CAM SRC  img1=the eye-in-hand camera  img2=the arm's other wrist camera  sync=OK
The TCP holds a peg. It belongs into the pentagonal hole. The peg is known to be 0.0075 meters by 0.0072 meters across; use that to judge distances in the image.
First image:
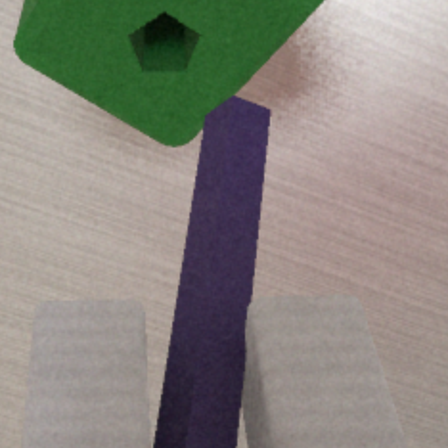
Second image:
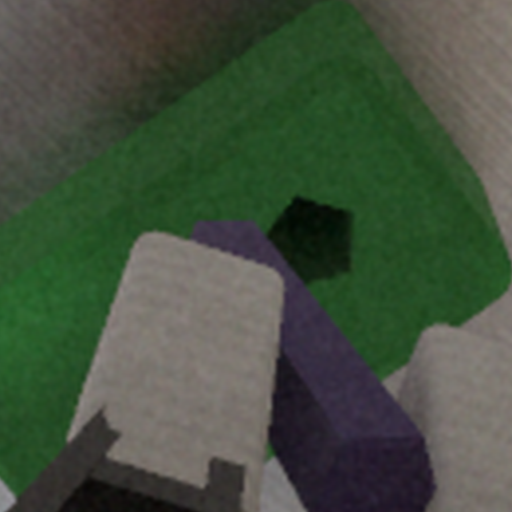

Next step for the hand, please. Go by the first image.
Swing the peg's rear end 8 degrees right and 11 degrees towards the camera, pivoting on its tip. Roll it 14 degrees clockwise, as seen from its rear end. Shift the peg 0.009 m left and 0.002 m towards the camera. Then push it straight in.
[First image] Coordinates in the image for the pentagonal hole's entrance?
[164, 46]
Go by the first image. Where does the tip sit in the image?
[240, 116]
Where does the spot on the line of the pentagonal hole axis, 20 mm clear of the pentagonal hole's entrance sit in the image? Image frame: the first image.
[162, 144]
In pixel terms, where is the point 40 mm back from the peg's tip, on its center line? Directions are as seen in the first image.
[198, 443]
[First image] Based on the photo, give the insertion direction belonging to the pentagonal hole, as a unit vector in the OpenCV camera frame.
[0.07, -0.71, 0.70]
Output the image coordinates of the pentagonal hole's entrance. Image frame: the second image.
[310, 242]
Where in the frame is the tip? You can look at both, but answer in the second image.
[221, 257]
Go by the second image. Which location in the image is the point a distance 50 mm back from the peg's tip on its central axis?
[379, 495]
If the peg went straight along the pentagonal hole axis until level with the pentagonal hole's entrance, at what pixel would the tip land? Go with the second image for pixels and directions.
[223, 199]
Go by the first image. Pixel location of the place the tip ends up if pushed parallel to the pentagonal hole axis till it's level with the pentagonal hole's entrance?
[234, 57]
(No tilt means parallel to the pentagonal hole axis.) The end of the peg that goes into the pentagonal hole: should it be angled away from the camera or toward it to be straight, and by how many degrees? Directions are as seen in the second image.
Toward the camera, 8°
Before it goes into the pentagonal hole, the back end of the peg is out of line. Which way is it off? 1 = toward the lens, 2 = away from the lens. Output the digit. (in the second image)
1
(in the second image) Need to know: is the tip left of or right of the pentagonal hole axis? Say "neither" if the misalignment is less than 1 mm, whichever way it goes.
Left
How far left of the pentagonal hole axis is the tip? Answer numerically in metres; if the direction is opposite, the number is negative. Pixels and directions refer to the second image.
0.008
